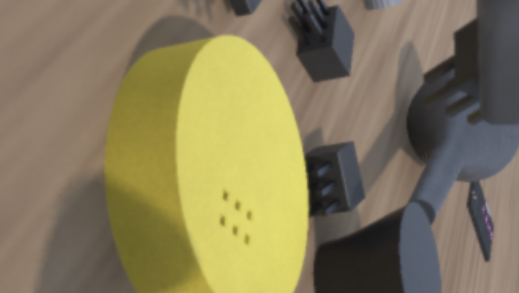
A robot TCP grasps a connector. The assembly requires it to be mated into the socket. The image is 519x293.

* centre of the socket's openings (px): [237, 217]
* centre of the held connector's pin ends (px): [448, 100]
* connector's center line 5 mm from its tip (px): [466, 89]
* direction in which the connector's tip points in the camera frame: [-0.63, 0.44, 0.64]
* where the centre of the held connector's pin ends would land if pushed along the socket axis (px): [215, 140]
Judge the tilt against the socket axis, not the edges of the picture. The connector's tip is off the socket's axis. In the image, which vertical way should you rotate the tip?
Up
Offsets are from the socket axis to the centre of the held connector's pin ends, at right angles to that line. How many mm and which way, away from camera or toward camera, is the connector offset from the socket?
5.1 mm toward the camera.
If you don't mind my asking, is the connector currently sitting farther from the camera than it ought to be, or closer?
closer
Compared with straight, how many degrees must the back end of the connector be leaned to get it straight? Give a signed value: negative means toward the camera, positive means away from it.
+31°
